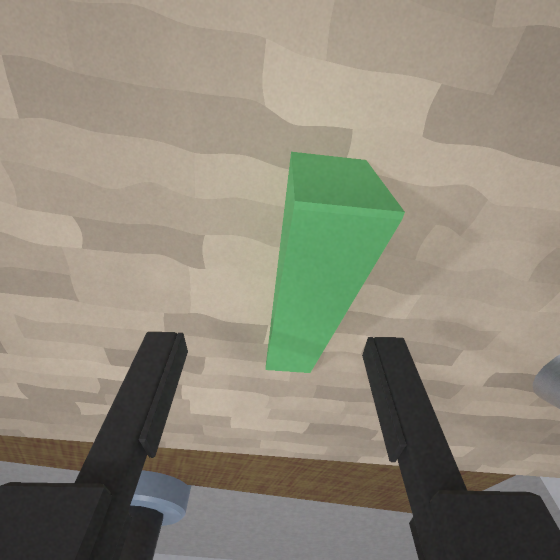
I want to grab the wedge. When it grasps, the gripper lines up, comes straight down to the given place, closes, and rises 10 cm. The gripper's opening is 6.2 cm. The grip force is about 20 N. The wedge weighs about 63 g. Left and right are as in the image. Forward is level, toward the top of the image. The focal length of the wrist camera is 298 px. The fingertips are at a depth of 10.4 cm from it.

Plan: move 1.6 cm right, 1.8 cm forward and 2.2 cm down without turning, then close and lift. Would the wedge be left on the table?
No.

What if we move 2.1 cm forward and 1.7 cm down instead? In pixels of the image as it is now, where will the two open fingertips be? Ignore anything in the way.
[188, 262] and [365, 267]

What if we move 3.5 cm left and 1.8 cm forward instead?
[60, 301] and [260, 306]
